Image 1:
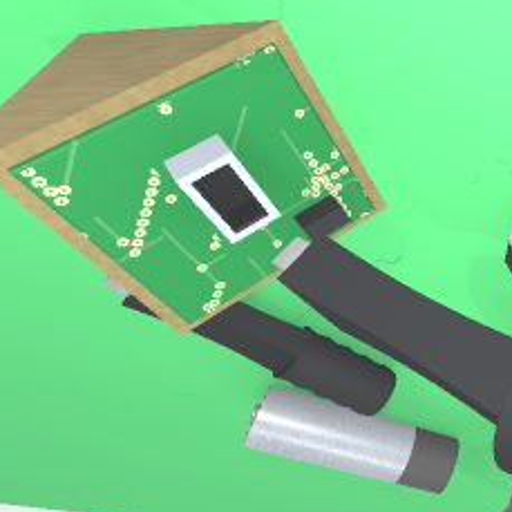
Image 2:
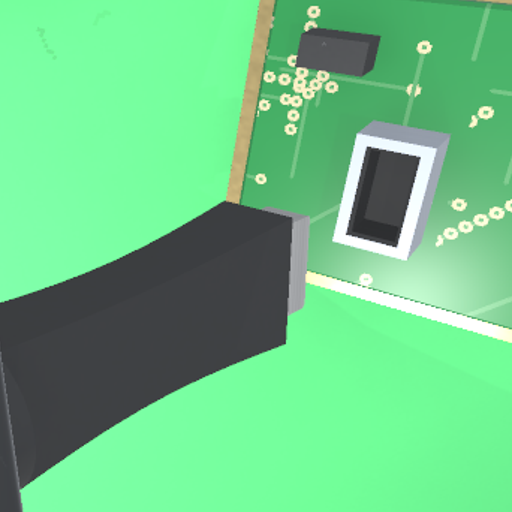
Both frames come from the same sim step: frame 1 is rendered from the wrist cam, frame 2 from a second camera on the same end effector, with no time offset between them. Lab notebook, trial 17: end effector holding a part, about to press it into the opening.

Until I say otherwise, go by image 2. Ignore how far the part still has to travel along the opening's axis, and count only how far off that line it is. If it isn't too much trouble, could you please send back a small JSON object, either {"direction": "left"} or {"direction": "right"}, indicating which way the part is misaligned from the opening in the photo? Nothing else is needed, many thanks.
{"direction": "left"}
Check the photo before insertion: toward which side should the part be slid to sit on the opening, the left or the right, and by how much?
The right, 3.0 mm
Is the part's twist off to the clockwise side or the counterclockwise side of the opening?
counterclockwise
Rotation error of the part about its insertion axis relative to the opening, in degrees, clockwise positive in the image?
-7
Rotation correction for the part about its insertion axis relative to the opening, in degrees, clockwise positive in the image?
+7
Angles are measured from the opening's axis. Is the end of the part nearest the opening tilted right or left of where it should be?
right
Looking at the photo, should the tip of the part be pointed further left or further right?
It should be pointed further left.
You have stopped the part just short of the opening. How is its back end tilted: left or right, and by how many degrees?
Left, 14°
